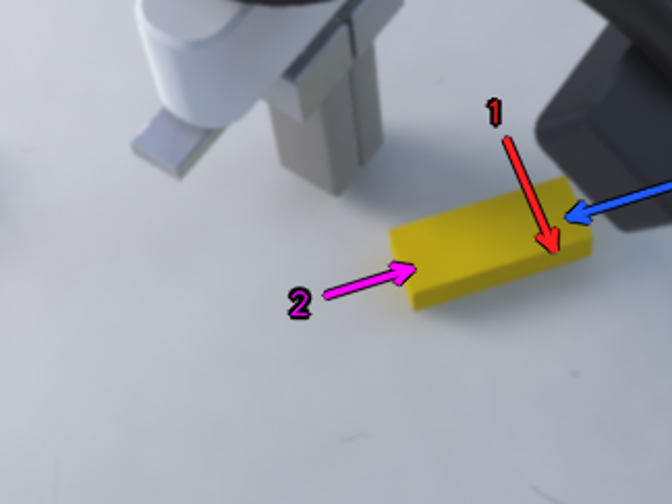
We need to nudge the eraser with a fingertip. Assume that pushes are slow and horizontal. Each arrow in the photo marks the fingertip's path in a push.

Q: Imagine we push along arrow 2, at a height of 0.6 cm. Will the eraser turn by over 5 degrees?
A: No
